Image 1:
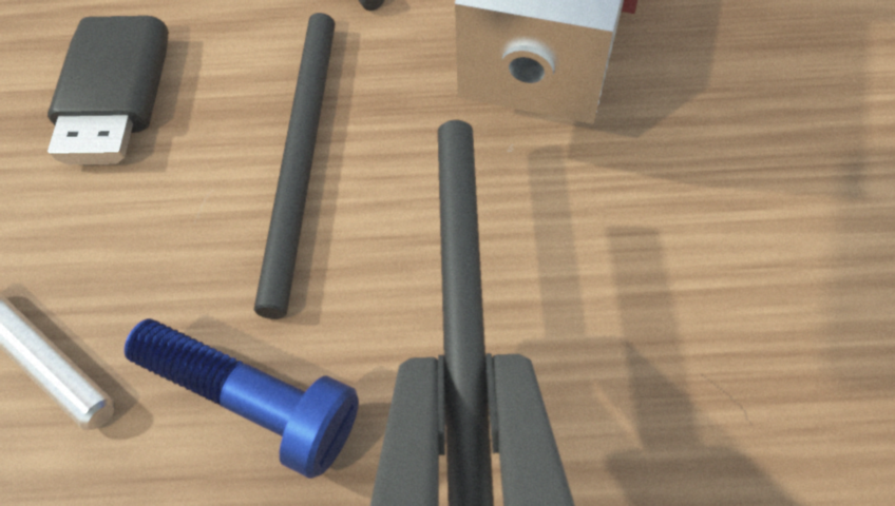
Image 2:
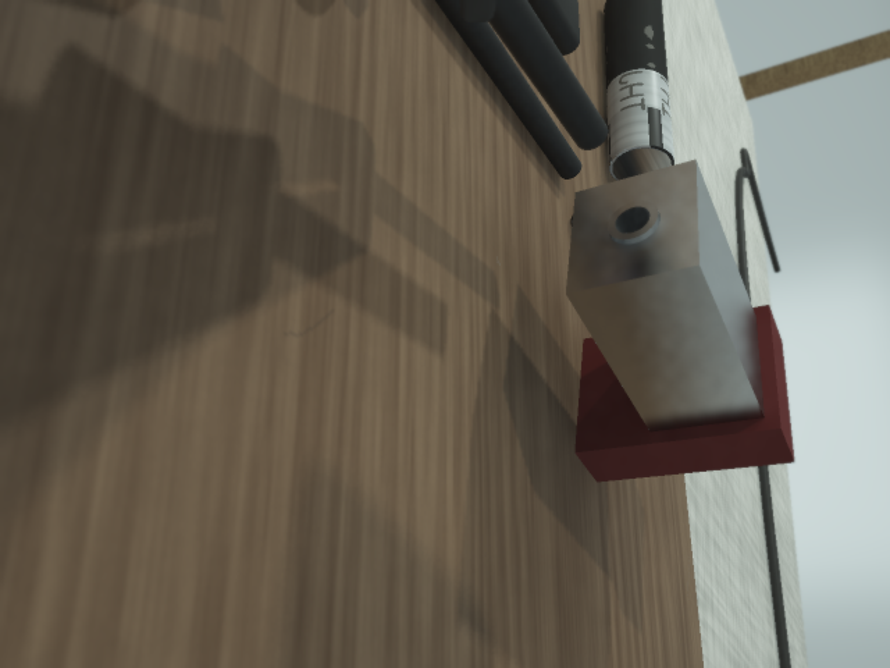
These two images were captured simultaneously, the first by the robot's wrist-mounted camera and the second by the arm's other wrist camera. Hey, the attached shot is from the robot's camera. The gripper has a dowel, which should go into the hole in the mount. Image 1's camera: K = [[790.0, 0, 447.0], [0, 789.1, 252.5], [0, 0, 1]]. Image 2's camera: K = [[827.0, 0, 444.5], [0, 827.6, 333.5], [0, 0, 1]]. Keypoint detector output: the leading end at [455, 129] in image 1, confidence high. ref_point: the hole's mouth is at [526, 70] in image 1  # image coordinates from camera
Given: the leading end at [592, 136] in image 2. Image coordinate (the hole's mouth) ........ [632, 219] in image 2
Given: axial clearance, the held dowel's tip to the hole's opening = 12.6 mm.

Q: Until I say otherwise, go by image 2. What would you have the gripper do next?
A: Tilt the dowel's rear end 5 degrees right and 17 degrees to the far side, pivoting on its leading end. Move the dowel 9.3 mm to the near side. Then slide it straight in.
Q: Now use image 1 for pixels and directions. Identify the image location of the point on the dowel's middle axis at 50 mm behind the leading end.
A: [467, 429]
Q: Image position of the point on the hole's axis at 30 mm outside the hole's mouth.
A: [481, 219]
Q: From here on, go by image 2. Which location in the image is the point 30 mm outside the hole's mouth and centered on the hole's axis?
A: [565, 80]
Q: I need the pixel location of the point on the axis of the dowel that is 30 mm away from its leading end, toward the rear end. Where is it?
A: [516, 23]
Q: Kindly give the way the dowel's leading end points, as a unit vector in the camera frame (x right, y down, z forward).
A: [0.50, 0.33, 0.80]
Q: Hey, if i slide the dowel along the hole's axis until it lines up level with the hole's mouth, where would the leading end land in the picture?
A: [617, 188]
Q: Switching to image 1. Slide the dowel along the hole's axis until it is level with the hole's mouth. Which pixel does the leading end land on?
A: [474, 72]
